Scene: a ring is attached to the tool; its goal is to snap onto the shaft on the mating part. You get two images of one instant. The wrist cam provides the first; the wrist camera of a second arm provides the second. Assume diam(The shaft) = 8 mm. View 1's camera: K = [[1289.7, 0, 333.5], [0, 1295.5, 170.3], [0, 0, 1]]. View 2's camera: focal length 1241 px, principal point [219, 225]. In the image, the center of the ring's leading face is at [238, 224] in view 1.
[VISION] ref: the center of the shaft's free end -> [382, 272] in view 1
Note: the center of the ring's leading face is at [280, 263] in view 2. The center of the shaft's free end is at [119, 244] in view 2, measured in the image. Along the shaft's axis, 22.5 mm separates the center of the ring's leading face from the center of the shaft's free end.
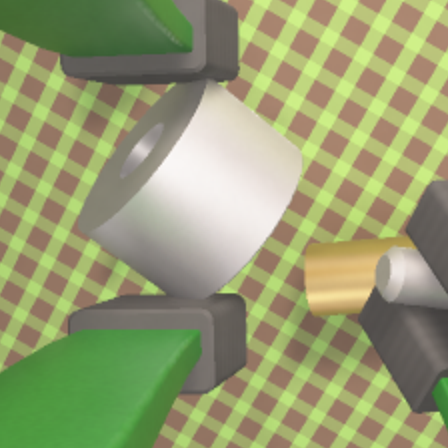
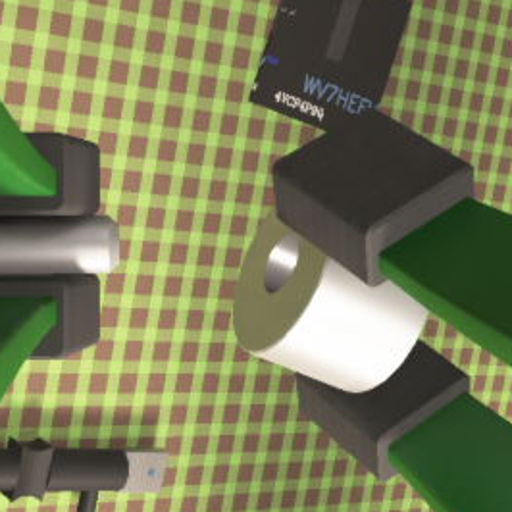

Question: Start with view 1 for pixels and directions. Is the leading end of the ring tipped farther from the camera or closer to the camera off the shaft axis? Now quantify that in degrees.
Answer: 1° farther
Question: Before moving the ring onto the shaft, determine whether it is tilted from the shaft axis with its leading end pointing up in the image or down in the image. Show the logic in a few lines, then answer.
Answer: Leading end at [238, 224]
10 mm back along its center line: [182, 181]
If it were straight, that would be at [168, 214]
The difference has a component of 34.8 px up in the image
At about 7.55 px/mm, that's 34.8 / 7.55 = 4.6 mm
Its rear end leans asin(4.6 / 10) = 27° that way, so its leading end points down in the image
Final answer: down
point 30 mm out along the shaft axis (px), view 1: [182, 245]
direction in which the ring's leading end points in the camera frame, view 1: [0.73, 0.59, 0.34]
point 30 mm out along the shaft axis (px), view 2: [337, 244]
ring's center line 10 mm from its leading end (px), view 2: [339, 288]
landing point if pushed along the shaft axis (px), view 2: [119, 264]
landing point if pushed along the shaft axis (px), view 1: [385, 246]
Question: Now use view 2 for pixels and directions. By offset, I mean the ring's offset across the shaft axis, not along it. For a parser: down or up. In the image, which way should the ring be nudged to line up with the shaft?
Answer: up
